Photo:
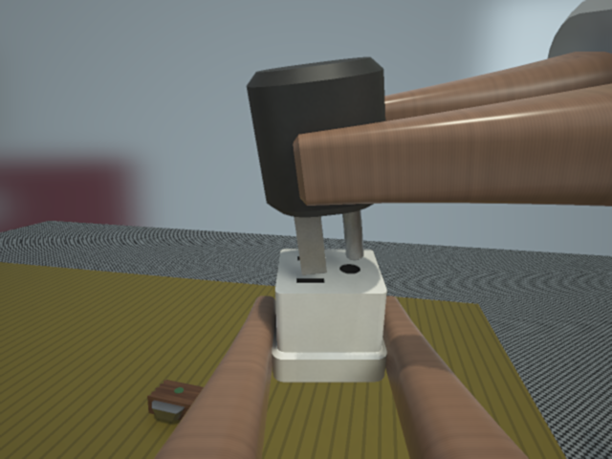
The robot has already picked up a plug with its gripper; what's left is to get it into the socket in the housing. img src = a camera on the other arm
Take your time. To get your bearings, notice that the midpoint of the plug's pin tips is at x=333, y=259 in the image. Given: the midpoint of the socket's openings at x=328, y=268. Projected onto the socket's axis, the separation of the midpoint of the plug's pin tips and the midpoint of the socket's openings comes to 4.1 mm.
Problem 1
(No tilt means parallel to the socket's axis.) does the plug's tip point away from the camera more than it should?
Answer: yes
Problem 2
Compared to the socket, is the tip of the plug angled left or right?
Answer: Right.
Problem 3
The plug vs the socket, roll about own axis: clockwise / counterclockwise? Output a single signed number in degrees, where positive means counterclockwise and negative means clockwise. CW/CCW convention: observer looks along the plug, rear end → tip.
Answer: 0
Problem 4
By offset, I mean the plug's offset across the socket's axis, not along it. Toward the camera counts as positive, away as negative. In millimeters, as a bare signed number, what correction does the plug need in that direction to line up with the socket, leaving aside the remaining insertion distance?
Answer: -2.1
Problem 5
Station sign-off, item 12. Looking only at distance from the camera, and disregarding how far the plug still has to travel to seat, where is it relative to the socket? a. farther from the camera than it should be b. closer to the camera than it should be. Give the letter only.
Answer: b
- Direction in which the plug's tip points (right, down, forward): [0.12, 0.90, 0.41]
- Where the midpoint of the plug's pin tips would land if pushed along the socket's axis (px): x=332, y=272
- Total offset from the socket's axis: 2.4 mm
